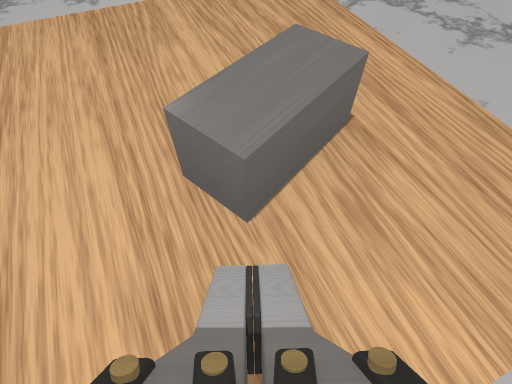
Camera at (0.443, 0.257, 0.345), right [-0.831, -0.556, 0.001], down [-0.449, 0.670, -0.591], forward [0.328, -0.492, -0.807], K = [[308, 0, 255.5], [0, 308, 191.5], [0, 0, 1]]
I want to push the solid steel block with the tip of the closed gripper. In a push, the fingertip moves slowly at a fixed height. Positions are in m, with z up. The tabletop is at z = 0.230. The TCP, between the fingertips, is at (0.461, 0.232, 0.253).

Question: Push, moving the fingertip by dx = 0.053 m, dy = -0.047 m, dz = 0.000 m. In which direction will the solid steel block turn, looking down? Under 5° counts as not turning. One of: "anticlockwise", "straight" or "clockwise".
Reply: clockwise

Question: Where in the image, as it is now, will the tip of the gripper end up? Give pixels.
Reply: (212, 132)

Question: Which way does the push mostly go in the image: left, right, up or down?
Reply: up

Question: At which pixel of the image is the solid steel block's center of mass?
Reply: (273, 115)
